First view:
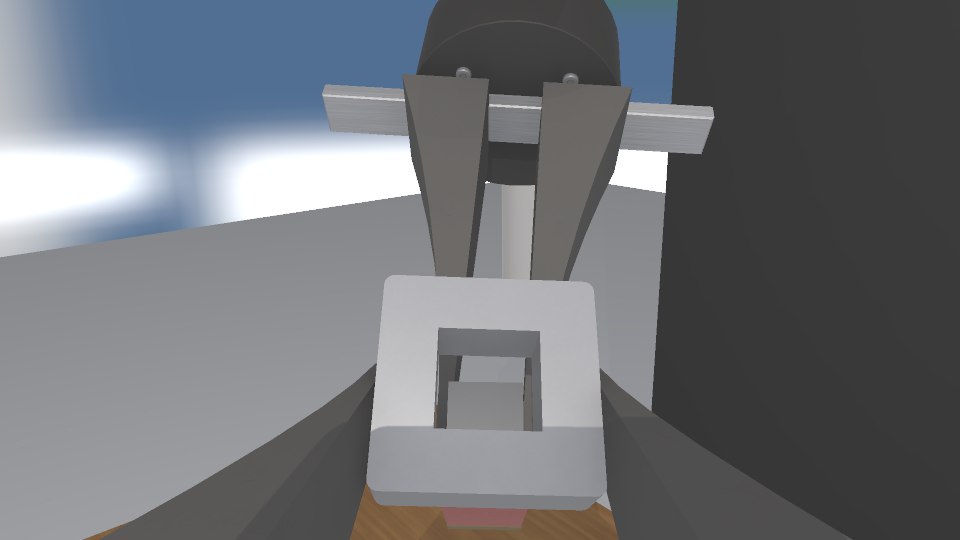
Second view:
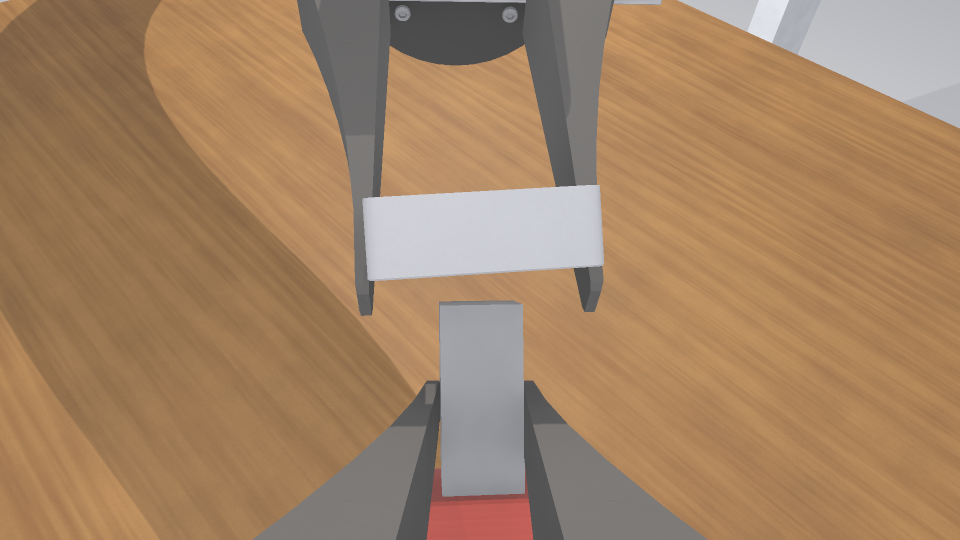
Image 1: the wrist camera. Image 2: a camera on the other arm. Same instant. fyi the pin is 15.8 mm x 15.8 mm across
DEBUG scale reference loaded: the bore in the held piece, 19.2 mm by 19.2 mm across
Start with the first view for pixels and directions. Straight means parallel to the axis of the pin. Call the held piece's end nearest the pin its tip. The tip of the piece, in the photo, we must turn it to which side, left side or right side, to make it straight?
right
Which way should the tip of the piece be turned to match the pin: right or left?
Right
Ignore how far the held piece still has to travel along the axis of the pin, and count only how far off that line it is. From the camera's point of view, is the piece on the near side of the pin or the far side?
The far side.
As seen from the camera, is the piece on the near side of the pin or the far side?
far
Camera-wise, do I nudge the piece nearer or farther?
nearer
